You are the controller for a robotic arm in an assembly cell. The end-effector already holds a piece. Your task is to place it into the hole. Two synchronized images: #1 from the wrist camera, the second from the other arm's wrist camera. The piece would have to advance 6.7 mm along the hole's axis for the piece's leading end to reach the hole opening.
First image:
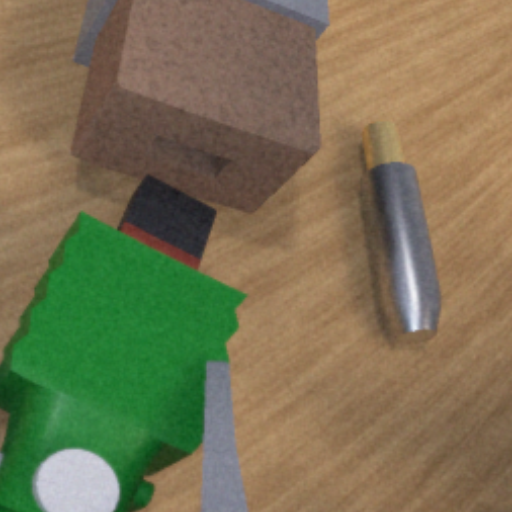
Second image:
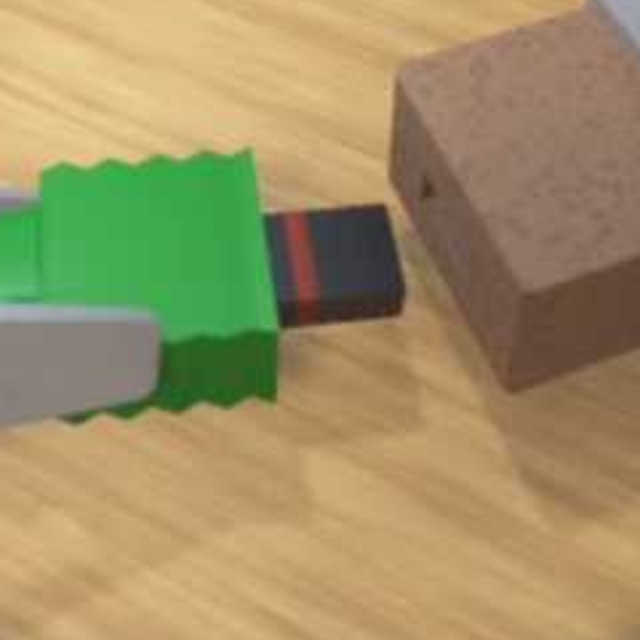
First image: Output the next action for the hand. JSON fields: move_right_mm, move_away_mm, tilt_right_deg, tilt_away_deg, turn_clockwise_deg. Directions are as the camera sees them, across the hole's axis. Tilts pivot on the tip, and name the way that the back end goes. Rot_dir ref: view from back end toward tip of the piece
{"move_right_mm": 1.2, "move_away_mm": -3.3, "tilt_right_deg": 11, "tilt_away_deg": 7, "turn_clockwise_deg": 1}

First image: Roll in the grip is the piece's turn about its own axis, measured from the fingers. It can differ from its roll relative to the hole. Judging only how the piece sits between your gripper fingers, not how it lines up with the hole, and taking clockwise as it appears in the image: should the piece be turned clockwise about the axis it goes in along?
No

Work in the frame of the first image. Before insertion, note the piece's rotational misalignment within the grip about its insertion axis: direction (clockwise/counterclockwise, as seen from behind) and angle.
Clockwise, 28°

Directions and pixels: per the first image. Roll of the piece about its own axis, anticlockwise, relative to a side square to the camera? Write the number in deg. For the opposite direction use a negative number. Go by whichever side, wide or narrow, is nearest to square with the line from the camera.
-11
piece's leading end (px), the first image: (175, 200)
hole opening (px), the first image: (186, 157)
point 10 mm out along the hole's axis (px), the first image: (181, 207)
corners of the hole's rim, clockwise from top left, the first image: (157, 135), (231, 160), (214, 178), (142, 154)
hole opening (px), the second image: (444, 226)
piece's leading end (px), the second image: (394, 258)
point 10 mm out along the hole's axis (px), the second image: (371, 250)
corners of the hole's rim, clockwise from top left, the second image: (423, 170), (471, 254), (466, 283), (420, 200)
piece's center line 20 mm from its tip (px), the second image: (236, 274)
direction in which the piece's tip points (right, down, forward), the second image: [0.99, -0.07, 0.11]
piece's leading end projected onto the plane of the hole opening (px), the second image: (443, 242)
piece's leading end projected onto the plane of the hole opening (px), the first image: (178, 167)

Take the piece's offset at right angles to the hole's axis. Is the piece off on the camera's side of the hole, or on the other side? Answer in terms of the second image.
the other side

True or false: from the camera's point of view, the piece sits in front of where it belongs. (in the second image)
False
